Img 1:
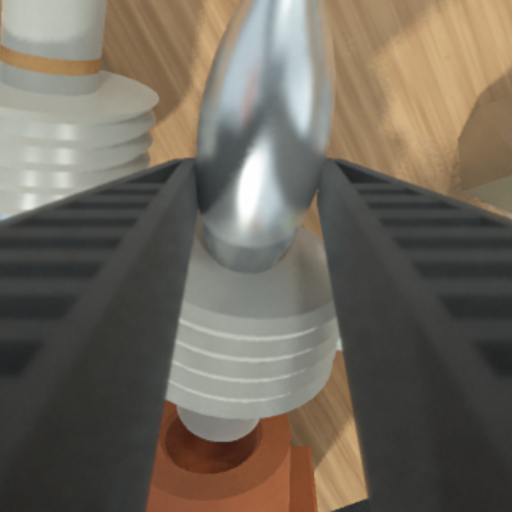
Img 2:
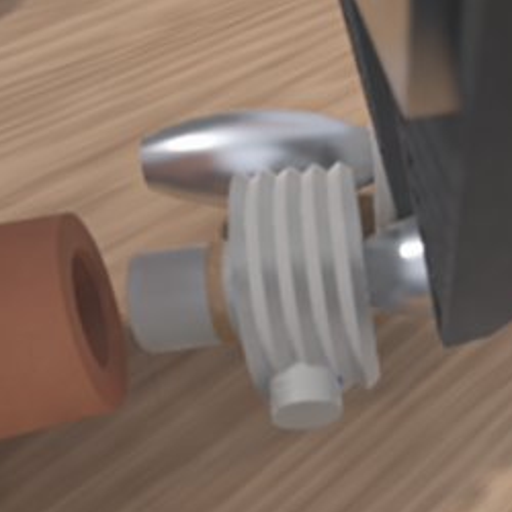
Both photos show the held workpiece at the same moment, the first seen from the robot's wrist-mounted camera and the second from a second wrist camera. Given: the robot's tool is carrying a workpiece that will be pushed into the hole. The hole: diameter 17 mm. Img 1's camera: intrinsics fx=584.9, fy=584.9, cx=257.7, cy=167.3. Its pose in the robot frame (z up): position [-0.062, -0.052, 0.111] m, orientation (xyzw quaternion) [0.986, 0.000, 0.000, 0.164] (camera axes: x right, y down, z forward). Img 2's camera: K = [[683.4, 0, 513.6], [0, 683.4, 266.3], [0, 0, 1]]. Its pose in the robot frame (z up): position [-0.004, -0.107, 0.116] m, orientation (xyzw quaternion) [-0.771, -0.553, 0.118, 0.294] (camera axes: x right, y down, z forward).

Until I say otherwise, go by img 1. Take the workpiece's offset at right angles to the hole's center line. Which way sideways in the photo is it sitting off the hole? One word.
right
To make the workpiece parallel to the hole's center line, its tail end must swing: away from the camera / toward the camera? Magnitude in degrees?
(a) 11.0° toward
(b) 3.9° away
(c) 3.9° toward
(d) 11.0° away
b
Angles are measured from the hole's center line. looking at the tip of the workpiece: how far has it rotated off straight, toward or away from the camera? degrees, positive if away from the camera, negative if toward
+3.9°
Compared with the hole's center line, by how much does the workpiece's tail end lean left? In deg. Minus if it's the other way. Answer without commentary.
-8.3
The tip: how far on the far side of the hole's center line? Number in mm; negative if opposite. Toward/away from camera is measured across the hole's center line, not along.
-2
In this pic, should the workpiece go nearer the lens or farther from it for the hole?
Farther
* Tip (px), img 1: [218, 409]
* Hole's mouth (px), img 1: [211, 432]
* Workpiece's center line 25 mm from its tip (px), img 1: [237, 291]
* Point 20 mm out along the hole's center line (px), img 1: [208, 339]
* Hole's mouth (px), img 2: [95, 310]
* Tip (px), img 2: [144, 302]
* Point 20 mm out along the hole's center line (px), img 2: [241, 280]
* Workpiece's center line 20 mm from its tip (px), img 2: [287, 284]
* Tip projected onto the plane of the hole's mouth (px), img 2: [92, 313]
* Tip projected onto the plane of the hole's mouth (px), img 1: [219, 439]
